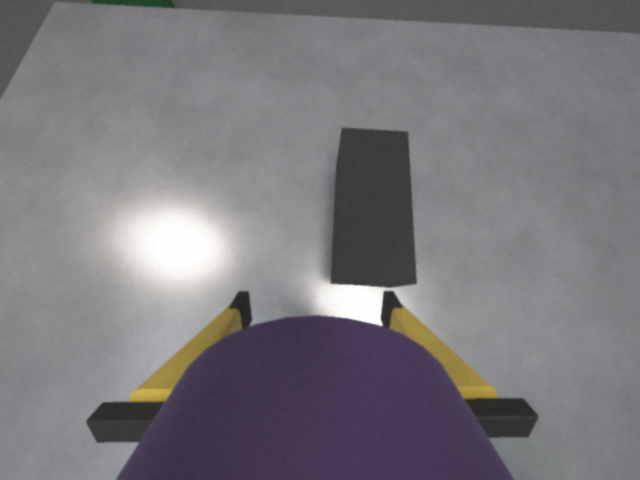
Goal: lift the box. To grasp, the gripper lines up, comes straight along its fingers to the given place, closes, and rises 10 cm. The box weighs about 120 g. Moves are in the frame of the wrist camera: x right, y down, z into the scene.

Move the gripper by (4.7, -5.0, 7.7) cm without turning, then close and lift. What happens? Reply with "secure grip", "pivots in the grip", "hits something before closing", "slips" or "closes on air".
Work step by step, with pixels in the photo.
Open fingertips: (329, 224) and (408, 225)
Their height above the table: 3.5 cm
Way in: clear.
The fingers overlap it by 3.5 cm from their tips.
Width at the pads: 6.1 cm
Once gripped, the pads press on it head-on.
Weight: about 120 g
Center of mass: (367, 211)
The pads can hold that.
Answer: secure grip

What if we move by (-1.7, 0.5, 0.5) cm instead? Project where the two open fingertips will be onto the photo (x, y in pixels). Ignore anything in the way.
(223, 311) and (348, 310)

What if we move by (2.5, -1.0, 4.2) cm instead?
(302, 274) and (398, 274)

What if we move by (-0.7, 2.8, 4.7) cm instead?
(261, 323) and (354, 322)

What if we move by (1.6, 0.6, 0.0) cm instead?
(280, 315) and (410, 315)

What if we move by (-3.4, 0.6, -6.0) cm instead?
(57, 394) and (318, 392)

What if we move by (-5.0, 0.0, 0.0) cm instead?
(159, 305) and (290, 305)

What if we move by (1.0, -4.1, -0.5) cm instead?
(267, 231) and (402, 231)

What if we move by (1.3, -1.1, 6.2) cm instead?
(290, 269) and (376, 269)
